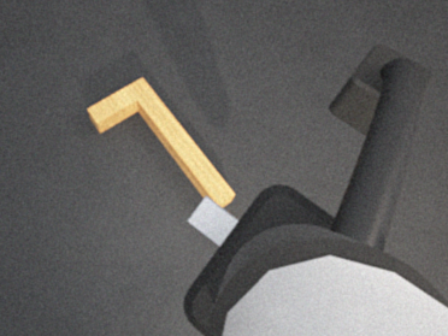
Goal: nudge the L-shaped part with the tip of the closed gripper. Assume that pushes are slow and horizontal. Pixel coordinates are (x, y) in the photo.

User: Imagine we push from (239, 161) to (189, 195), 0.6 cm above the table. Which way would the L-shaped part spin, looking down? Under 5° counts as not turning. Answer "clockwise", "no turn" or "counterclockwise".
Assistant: clockwise
